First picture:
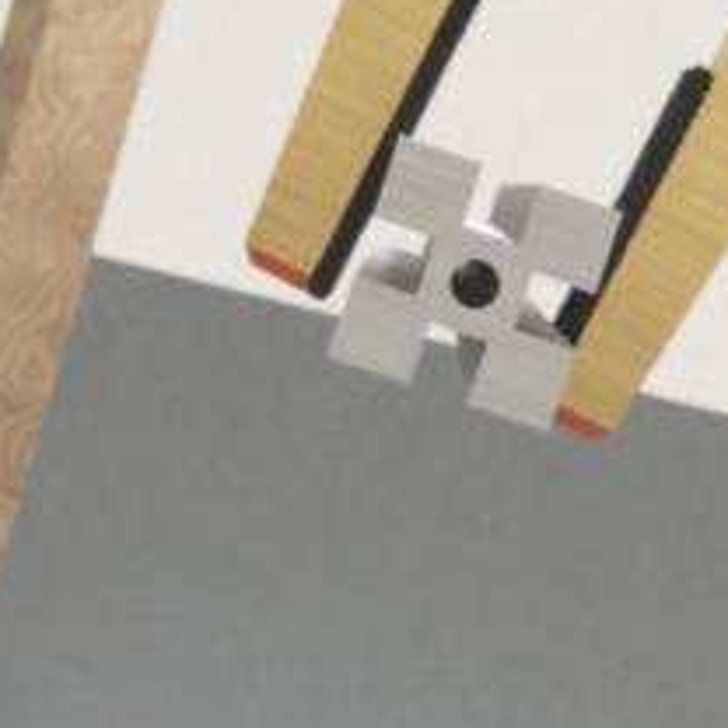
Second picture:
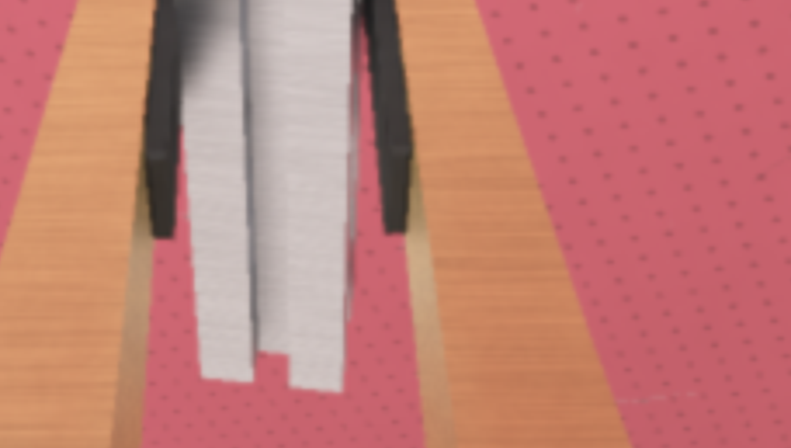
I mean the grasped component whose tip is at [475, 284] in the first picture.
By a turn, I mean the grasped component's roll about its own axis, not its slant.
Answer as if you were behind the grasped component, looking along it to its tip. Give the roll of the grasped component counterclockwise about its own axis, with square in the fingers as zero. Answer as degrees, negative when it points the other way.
-9

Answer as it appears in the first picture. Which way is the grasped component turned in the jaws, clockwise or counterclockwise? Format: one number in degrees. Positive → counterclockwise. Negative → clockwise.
9

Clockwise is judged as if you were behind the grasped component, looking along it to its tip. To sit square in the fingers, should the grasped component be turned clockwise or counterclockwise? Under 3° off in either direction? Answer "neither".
Counterclockwise

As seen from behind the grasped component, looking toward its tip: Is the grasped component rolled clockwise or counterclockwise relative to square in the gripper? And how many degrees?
Clockwise, 9°

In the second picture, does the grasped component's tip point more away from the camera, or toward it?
Away
